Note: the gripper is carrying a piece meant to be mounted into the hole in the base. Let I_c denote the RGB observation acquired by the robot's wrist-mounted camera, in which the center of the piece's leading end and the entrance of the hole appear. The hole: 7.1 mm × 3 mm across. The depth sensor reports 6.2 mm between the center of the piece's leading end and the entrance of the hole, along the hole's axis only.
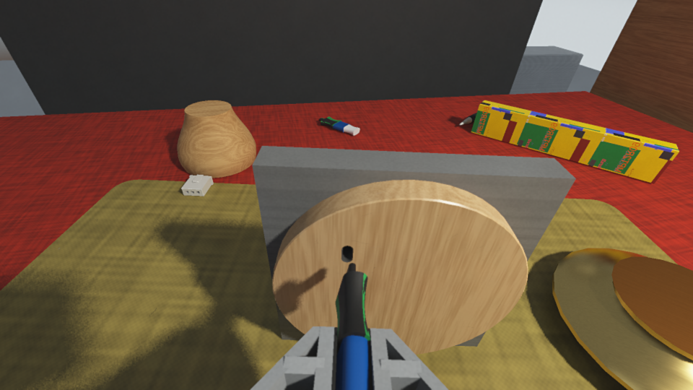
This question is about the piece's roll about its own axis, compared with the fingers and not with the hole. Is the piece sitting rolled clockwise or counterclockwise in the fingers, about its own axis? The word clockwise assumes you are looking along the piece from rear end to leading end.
Clockwise
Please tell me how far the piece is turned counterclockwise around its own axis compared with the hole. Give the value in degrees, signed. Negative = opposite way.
-9
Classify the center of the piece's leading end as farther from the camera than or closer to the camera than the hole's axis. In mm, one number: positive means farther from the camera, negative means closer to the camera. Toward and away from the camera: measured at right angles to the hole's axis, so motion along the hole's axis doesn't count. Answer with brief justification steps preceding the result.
Leading end at [350, 269], hole at [347, 254]
Gap along the axis ≈ 6.2 mm
Pushed straight in, it lands at [351, 253]
Its miss has a component of 0.4 px closer to the camera
Scale that way ≈ 2.14 px/mm
Offset = 0.4 / 2.14 = 0.2 mm
So: -0.2
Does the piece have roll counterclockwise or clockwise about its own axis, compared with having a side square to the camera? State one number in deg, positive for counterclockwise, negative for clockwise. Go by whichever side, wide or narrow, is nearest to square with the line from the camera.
-12
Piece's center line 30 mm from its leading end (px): [350, 375]
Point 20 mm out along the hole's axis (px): [346, 310]
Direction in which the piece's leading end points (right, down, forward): [0.02, -0.60, 0.80]
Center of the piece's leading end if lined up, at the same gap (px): [346, 269]
